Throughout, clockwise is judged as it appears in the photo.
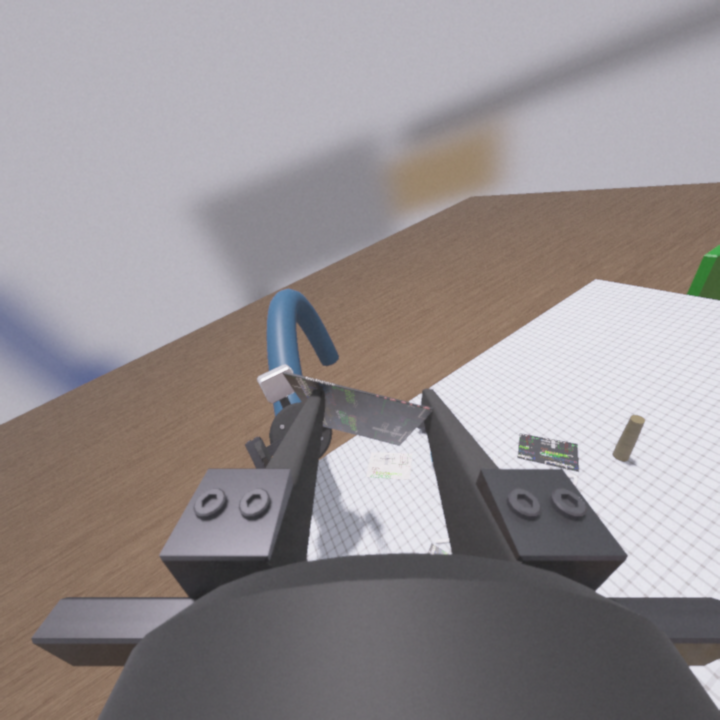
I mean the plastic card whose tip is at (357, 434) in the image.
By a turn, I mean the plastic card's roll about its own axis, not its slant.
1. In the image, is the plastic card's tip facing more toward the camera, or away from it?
away
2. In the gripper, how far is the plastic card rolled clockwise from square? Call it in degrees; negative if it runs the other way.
+14
